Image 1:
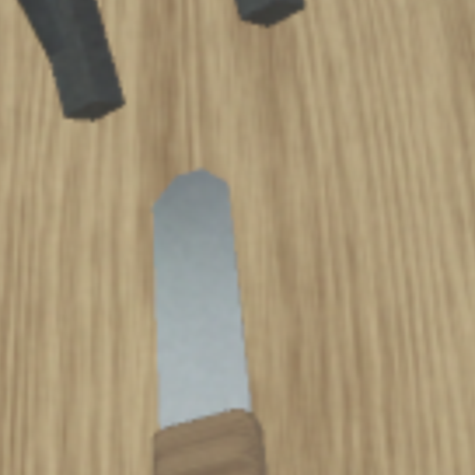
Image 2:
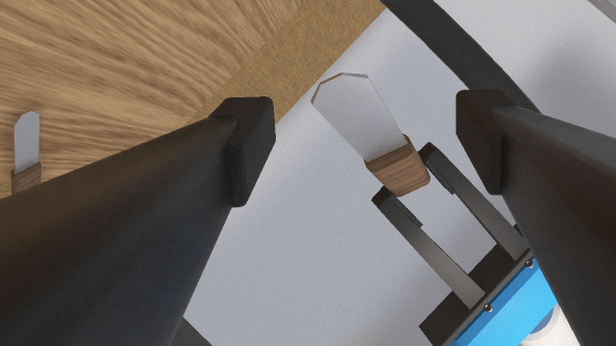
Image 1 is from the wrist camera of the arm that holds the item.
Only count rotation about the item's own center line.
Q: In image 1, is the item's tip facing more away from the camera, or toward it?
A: away
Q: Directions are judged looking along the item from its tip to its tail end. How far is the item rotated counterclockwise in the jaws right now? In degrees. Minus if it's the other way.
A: -20
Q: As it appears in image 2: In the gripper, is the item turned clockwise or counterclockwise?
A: clockwise
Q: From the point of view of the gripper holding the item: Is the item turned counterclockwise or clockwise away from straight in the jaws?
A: counterclockwise
